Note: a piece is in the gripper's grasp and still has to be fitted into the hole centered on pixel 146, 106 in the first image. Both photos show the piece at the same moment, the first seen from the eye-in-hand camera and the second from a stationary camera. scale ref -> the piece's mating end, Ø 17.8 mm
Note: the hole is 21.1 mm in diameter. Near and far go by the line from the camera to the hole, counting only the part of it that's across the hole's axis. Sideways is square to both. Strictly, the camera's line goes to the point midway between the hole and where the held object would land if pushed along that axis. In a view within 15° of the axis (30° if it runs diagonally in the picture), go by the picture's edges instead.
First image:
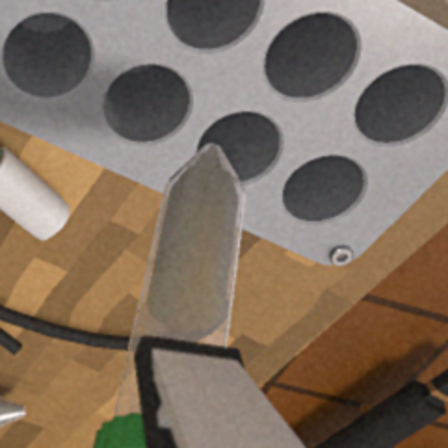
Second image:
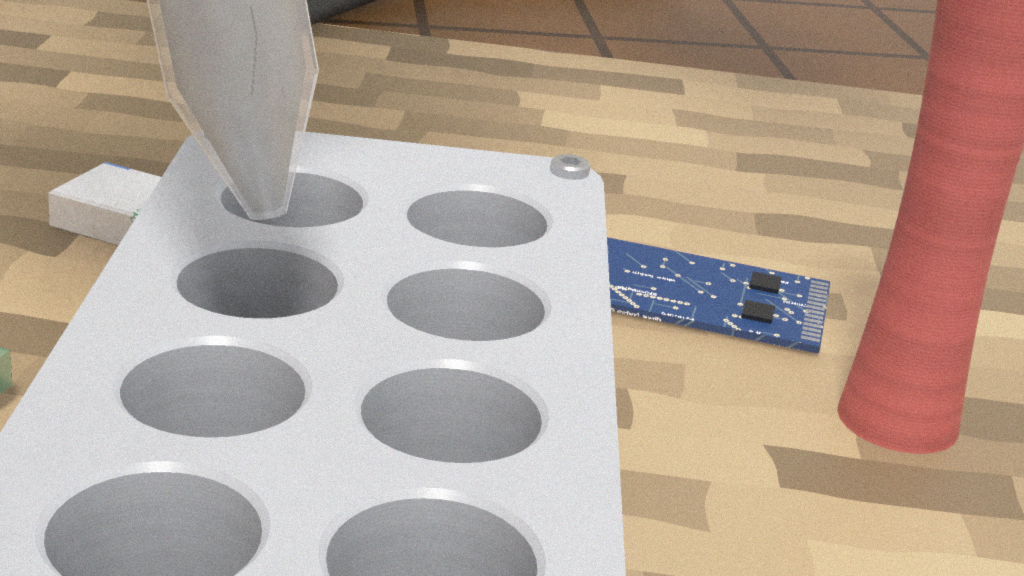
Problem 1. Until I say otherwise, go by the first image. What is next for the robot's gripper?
Tilt the piece's back end 16° to the right and 3° toward the viewer, pivoting on its tip. Move the piece 11.9 mm to the left and 7.8 mm toward the viewer. Then slide it straight in.
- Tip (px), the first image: (211, 151)
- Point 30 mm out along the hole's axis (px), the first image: (161, 173)
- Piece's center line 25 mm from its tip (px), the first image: (199, 224)
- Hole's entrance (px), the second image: (258, 277)
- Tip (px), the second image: (268, 214)
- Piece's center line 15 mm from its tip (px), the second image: (244, 91)
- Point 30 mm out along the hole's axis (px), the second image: (263, 61)
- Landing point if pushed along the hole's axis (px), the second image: (265, 329)
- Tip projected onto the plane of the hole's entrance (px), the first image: (201, 117)
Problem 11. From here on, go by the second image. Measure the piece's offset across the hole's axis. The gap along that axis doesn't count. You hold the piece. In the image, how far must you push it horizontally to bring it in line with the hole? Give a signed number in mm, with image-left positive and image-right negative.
+1.1 mm
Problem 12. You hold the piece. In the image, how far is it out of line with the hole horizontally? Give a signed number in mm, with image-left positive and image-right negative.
-1.1 mm
